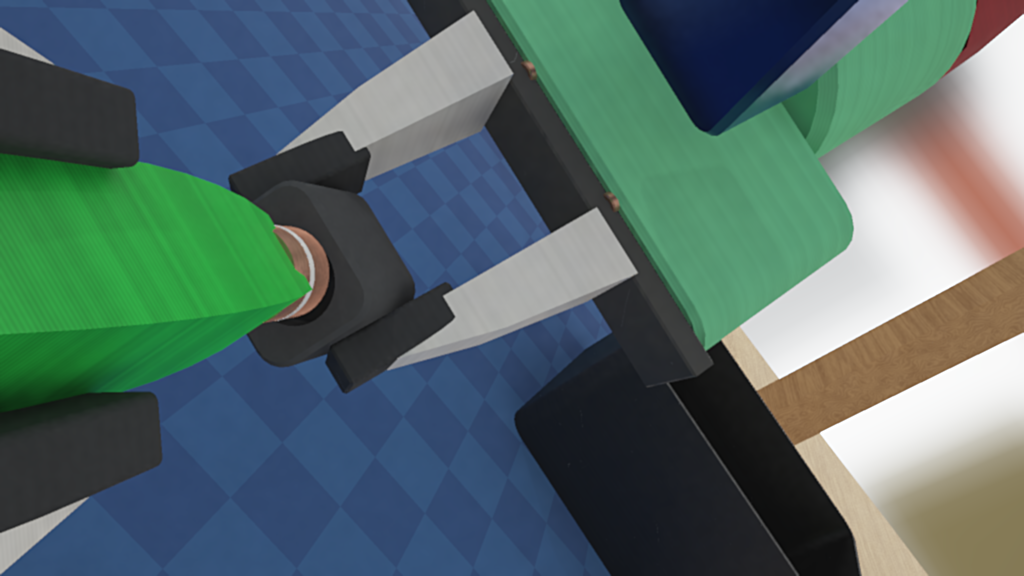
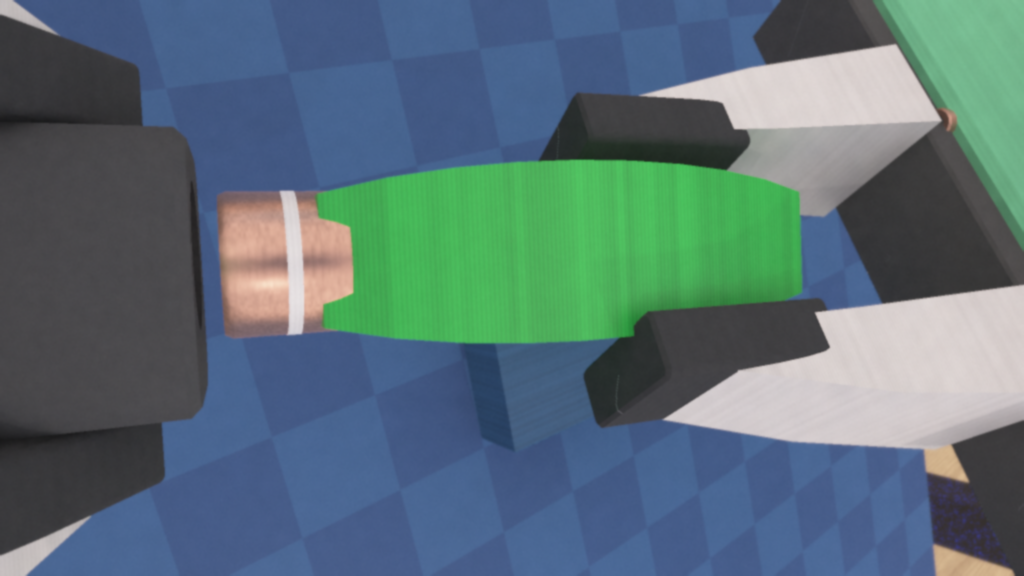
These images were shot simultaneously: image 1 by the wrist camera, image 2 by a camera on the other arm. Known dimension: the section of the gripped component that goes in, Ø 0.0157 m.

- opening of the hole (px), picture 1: (292, 281)
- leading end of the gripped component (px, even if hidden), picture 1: (288, 271)
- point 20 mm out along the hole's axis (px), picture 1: (226, 286)
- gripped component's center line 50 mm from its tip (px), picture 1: (47, 285)
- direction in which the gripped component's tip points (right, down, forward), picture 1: [0.18, -0.05, 0.98]
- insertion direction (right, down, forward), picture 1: [0.18, -0.05, 0.98]
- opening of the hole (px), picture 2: (196, 256)
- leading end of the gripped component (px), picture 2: (221, 265)
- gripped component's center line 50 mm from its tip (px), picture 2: (628, 249)
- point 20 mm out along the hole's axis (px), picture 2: (382, 249)
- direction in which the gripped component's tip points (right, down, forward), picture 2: [-0.93, 0.05, -0.37]
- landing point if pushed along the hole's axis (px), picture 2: (196, 266)
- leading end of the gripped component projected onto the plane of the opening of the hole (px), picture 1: (295, 271)
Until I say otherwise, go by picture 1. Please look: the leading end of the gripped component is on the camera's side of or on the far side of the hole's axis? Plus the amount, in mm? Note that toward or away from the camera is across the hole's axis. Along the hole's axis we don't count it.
camera's side, 1 mm
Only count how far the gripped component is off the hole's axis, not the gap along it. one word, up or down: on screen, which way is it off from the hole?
up
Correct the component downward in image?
Yes
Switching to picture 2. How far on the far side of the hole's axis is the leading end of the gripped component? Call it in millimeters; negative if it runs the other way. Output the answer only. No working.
-1
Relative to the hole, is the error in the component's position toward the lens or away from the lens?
Toward the lens
